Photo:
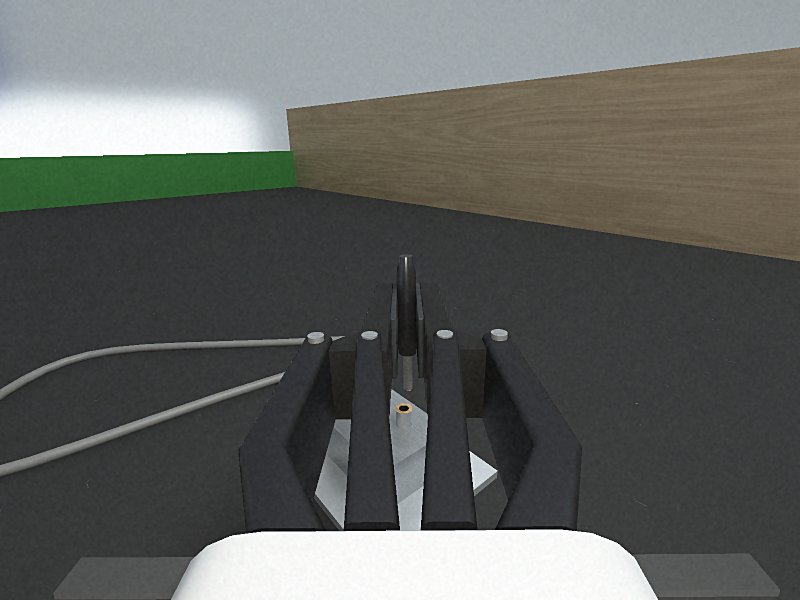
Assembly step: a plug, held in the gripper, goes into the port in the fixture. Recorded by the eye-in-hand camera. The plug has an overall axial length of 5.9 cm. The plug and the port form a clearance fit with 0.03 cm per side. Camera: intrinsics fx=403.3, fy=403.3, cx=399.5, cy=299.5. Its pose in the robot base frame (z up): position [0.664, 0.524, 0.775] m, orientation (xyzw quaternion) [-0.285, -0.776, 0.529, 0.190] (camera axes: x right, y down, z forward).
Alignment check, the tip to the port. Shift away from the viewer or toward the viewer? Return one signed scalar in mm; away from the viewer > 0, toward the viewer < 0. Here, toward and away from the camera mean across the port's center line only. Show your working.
Tip at (408, 388), port at (403, 408)
Gap along the axis ≈ 11.8 mm
Pushed straight in, it lands at (408, 411)
Its miss has a component of 3.0 px toward the viewer
Scale that way ≈ 1.39 px/mm
Offset = 3.0 / 1.39 = 2.2 mm
So: 2.2
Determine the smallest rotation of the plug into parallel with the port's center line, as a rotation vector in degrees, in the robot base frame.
[-1, 0, 0]
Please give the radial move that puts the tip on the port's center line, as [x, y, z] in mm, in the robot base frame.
[0.0, -2.9, 0.0]
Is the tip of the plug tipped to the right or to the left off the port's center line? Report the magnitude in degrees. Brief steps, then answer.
Tip at (408, 388)
50 mm back along its center line: (406, 279)
If it were straight, that would be at (408, 279)
The difference has a component of 1.9 px to the left
At about 2.57 px/mm, that's 1.9 / 2.57 = 0.7 mm
Its top leans asin(0.7 / 50) = 1° that way, so its tip points to the right
So: right, 1°
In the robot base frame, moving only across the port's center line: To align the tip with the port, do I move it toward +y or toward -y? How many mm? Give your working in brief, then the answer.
Move to the right ≈ -1.9 mm, along [-0.76, 0.65, 0.00]
Move away from the viewer ≈ 2.2 mm, along [-0.65, -0.76, 0.00]
y: -1.9 × 0.65 + 2.2 × -0.76 = -2.9 mm
So: -y, 2.9 mm
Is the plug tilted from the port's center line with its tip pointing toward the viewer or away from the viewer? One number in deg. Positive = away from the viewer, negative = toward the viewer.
-1
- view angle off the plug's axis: 57°
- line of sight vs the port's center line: 53°
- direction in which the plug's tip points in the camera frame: [0.02, 0.93, 0.35]
